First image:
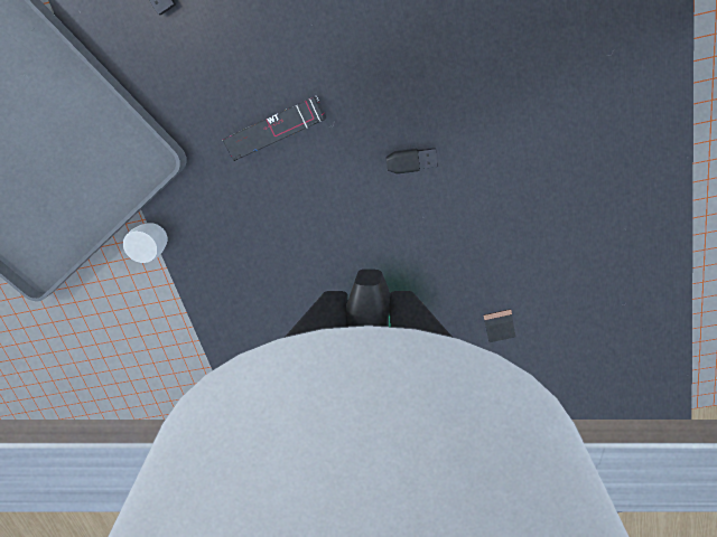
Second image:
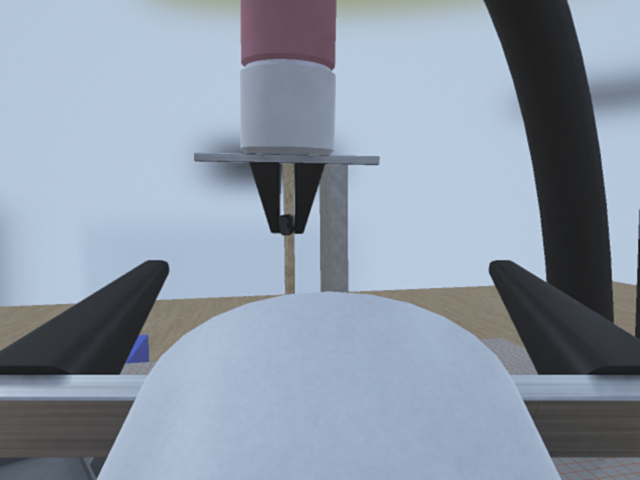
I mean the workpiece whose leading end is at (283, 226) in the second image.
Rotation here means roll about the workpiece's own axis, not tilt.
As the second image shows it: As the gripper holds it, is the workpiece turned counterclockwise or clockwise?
counterclockwise
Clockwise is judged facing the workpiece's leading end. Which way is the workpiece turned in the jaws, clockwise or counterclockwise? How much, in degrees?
counterclockwise, 7.9°
